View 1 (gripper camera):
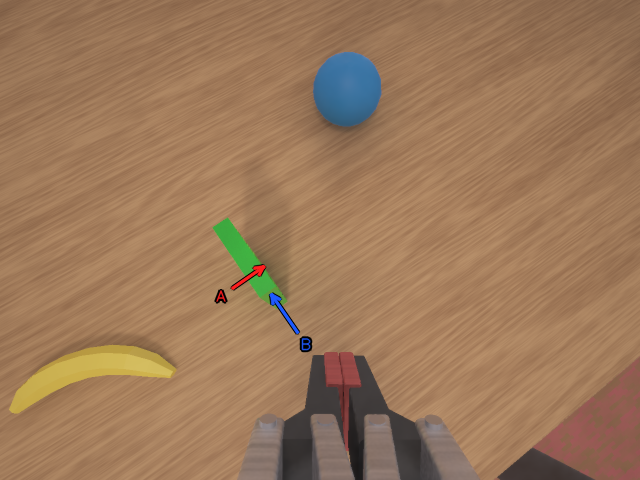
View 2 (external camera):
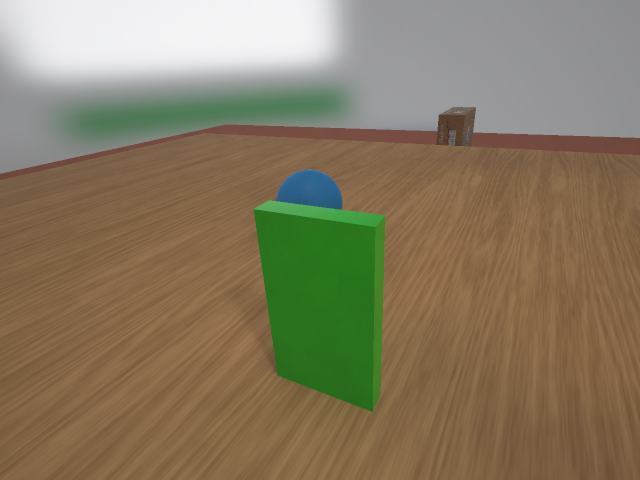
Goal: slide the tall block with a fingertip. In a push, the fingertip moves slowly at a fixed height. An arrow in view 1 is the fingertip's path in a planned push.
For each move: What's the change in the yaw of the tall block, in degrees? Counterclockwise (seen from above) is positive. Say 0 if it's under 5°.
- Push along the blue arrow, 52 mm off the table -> 0
